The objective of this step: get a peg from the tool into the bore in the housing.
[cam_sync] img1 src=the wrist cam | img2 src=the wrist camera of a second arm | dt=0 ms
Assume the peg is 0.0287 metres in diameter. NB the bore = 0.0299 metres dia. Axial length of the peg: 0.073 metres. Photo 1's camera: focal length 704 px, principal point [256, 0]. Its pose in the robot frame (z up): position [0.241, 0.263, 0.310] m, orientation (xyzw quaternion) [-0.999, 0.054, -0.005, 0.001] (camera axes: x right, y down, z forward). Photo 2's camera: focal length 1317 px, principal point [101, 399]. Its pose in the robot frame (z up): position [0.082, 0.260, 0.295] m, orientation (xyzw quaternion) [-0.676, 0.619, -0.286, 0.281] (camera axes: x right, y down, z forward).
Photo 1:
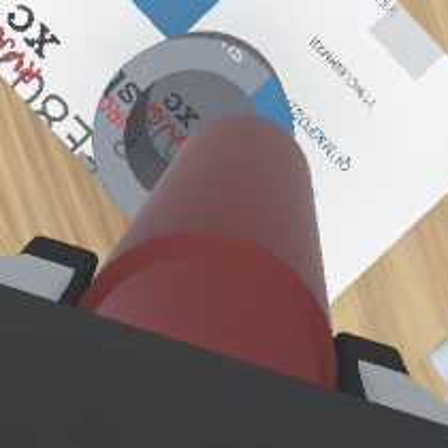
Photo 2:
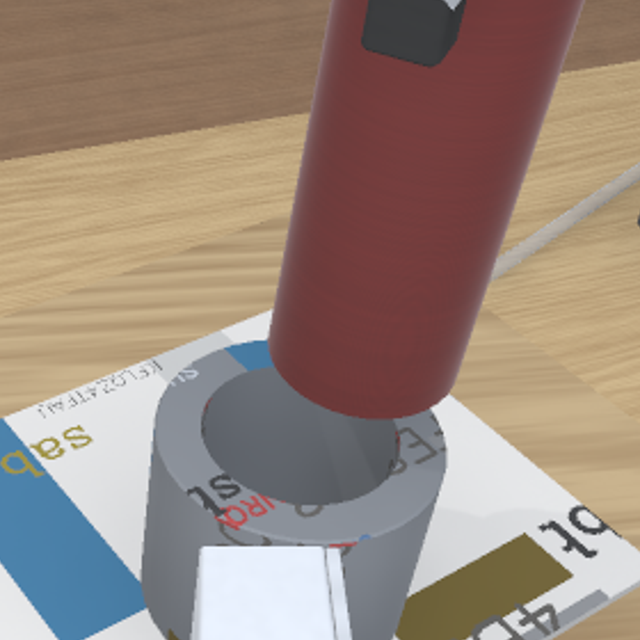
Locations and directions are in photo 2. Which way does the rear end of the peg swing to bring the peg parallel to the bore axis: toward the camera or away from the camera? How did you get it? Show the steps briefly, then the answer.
Tip at [360, 359]
30 mm back along its center line: [401, 200]
If it were straight, that would be at [398, 193]
The difference has a component of 6.1 px toward the camera
At about 4.03 px/mm, that's 6.1 / 4.03 = 1.5 mm
Its rear end leans asin(1.5 / 30) = 3° that way, so its tip points away from the camera
Answer: away
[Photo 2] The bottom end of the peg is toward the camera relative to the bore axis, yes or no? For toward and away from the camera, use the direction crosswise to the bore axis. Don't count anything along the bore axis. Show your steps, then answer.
Tip at [360, 359], bore at [300, 431]
Gap along the axis ≈ 6.9 mm
Pushed straight in, it lands at [352, 393]
Its miss has a component of 48.3 px away from the camera
Scale that way ≈ 4.39 px/mm
Offset = 48.3 / 4.39 = 11.0 mm
Answer: no
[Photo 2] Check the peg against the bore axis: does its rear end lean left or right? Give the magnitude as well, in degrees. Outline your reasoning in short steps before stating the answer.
Tip at [360, 359]
30 mm back along its center line: [401, 200]
If it were straight, that would be at [398, 193]
The difference has a component of 5.0 px right
At about 7.51 px/mm, that's 5.0 / 7.51 = 0.7 mm
Its rear end leans asin(0.7 / 30) = 1° that way, so its tip points left
Answer: 1° right
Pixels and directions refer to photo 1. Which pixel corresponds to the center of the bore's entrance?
[193, 139]
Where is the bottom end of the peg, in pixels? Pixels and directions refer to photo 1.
[241, 181]
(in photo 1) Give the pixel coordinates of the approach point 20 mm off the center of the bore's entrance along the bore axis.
[185, 160]
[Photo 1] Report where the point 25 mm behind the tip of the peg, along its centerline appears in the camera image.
[232, 221]
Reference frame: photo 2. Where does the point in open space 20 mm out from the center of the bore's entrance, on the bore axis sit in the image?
[320, 329]
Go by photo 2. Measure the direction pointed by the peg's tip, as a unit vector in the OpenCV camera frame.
[-0.05, 0.70, 0.72]
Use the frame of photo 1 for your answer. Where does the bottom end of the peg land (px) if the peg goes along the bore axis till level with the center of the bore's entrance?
[241, 173]
